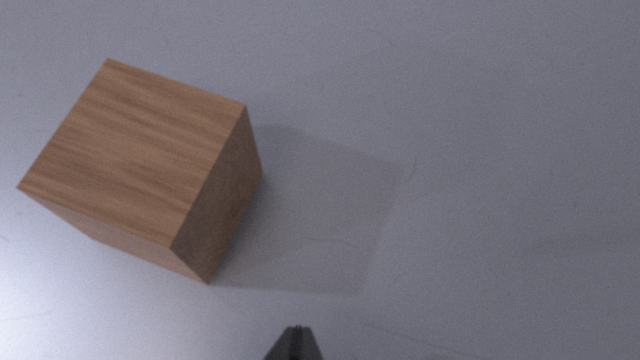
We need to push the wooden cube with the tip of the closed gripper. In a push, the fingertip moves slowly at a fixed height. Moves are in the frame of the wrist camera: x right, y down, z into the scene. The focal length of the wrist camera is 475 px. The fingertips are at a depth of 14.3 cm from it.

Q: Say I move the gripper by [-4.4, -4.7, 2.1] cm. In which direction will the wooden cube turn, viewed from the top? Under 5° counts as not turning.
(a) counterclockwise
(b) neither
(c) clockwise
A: b
